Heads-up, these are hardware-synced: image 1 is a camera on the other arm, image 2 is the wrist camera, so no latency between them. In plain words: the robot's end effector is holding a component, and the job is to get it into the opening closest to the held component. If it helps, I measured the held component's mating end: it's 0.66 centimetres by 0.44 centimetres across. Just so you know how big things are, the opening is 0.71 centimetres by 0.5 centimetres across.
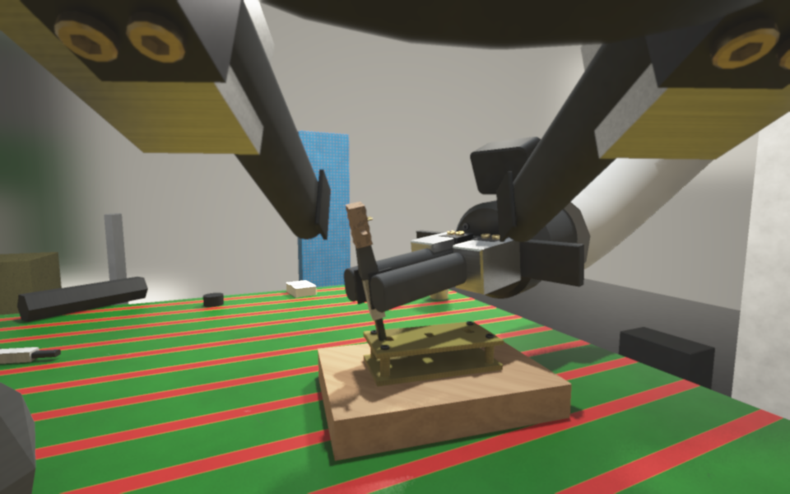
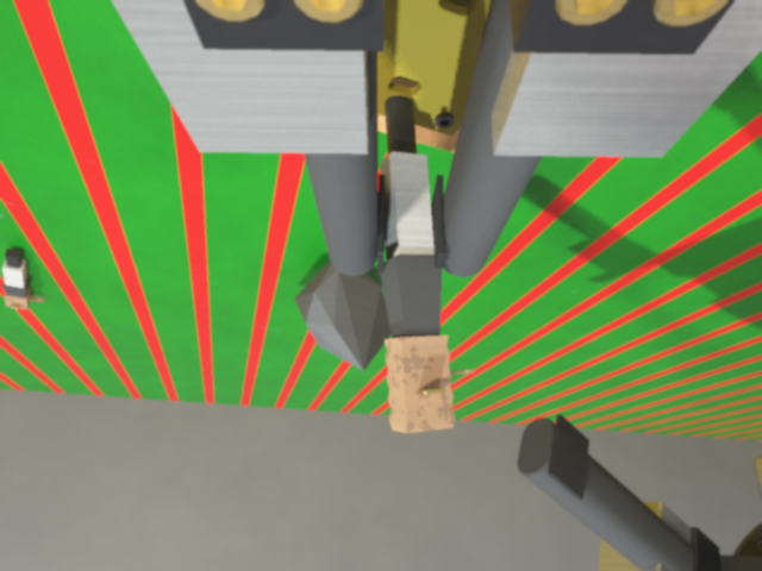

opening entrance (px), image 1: (388, 338)
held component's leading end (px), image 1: (382, 337)
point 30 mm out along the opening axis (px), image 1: (388, 285)
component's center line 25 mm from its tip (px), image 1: (373, 297)
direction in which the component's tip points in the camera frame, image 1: [0.16, 0.93, 0.34]
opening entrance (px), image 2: (405, 87)
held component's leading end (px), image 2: (398, 101)
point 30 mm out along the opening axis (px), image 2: (405, 197)
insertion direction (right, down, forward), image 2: [0.02, -0.91, 0.41]
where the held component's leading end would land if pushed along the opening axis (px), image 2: (398, 98)
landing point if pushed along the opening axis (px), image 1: (382, 339)
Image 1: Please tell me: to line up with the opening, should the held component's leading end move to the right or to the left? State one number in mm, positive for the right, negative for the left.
3.6
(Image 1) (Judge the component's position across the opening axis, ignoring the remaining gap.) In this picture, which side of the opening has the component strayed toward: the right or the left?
It has strayed toward the left.
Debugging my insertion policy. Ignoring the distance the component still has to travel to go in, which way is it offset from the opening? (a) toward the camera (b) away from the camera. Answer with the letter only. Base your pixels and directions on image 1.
a
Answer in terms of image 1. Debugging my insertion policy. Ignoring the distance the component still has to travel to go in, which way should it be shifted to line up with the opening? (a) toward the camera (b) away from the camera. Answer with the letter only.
b
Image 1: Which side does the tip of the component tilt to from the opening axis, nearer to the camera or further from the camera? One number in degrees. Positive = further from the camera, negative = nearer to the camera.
13.4
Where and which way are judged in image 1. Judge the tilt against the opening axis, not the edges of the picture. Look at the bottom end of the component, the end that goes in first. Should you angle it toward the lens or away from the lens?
toward
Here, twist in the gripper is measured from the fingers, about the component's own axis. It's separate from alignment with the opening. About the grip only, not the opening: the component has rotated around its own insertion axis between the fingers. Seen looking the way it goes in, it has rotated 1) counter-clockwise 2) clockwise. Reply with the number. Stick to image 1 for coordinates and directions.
2
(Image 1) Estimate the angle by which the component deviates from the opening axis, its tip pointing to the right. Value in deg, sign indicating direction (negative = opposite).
9.7
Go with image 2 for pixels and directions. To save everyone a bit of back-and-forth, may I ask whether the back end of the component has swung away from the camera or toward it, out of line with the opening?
Away
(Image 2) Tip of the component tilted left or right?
Left
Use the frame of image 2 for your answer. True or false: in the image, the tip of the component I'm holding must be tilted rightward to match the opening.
True
